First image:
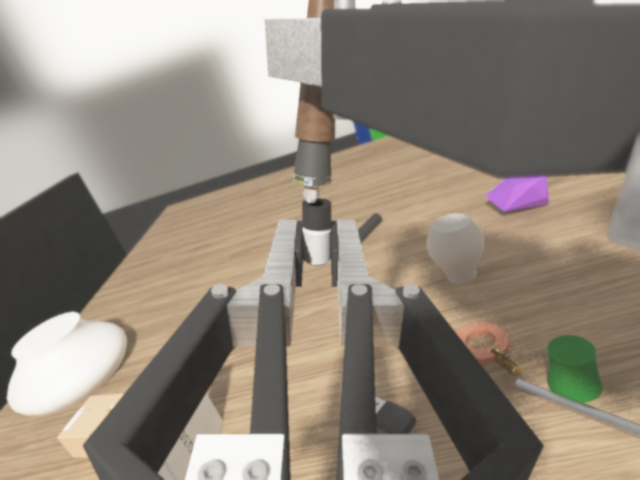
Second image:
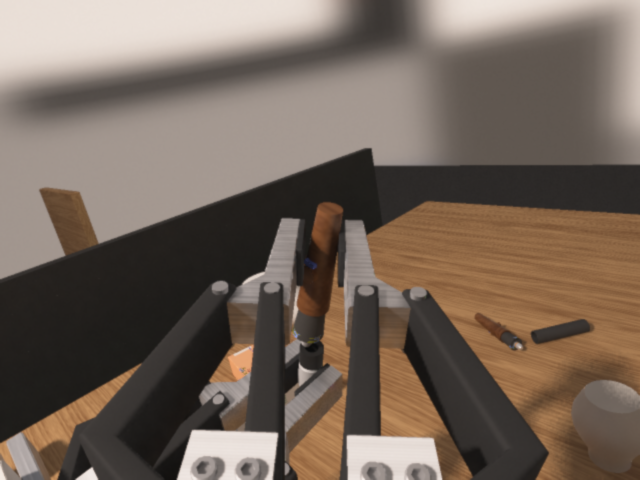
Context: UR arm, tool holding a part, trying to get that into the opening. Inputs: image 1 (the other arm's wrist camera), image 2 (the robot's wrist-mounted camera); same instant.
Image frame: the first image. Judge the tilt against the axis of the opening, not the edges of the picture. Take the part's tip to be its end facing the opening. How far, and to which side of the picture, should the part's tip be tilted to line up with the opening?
4.0° to the right
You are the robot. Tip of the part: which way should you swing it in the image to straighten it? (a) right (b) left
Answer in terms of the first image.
a
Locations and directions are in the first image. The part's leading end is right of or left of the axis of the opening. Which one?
left
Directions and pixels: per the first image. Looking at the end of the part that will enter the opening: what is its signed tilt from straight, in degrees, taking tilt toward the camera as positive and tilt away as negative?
3.6°
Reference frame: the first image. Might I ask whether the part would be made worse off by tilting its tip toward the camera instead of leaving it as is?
Yes
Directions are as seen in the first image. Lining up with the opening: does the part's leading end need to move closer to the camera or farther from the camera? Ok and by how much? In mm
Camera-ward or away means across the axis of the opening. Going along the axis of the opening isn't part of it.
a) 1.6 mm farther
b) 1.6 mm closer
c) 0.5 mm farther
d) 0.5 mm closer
a
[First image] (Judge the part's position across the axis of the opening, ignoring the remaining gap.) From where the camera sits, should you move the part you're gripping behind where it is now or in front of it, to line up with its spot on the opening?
Behind
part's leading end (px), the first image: (310, 201)
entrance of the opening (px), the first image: (316, 203)
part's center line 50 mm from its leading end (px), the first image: (320, 49)
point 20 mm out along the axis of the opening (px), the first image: (316, 148)
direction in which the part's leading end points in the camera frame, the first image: [-0.07, 0.93, 0.36]
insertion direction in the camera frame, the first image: [0.00, 0.91, 0.42]
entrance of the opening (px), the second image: (311, 347)
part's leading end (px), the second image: (306, 344)
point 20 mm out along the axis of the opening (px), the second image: (313, 312)
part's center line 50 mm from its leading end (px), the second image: (323, 249)
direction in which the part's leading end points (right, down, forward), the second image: [-0.15, 0.85, 0.51]
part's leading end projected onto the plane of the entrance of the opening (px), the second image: (305, 346)
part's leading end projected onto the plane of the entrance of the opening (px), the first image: (310, 204)
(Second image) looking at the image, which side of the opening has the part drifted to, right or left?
left
